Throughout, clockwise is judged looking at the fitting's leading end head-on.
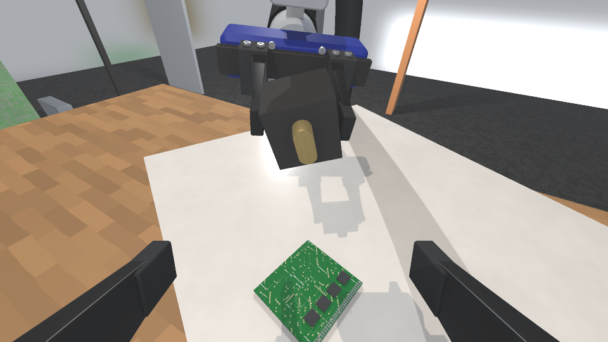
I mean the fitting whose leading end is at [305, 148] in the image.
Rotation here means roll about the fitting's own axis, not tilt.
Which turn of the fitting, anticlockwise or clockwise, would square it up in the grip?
Clockwise
